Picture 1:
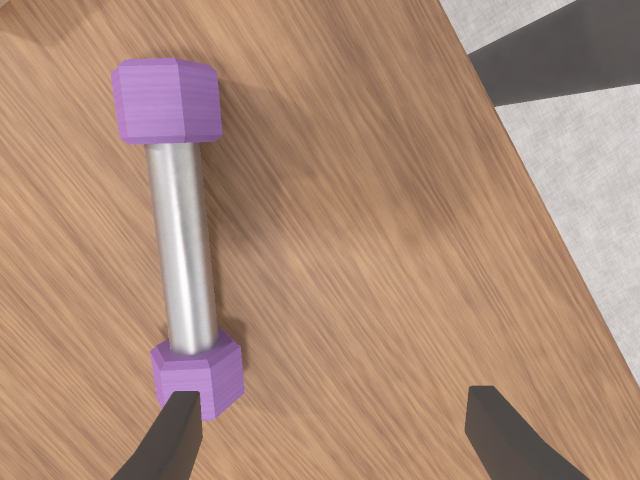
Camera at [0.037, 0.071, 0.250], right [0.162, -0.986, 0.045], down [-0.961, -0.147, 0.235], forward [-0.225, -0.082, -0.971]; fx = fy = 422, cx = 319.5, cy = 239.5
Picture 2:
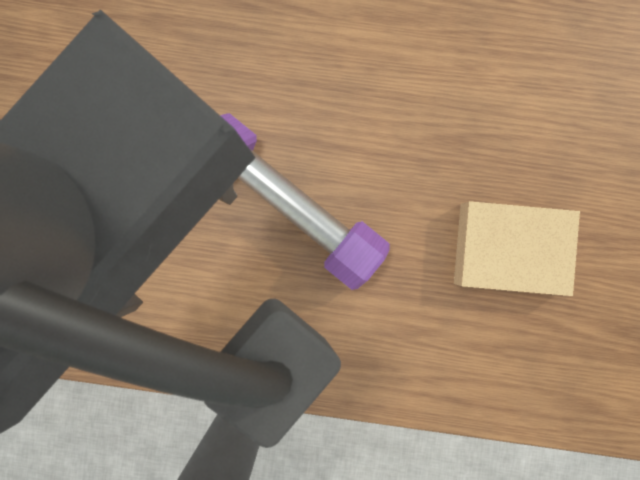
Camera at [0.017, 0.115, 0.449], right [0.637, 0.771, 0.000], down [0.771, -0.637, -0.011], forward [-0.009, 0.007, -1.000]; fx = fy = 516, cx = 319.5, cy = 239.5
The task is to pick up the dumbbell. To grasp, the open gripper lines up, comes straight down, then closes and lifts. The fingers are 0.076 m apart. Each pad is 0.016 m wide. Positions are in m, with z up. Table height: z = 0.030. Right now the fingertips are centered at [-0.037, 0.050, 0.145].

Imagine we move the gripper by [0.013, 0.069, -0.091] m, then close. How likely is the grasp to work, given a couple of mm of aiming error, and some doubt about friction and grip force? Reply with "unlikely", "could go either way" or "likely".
could go either way
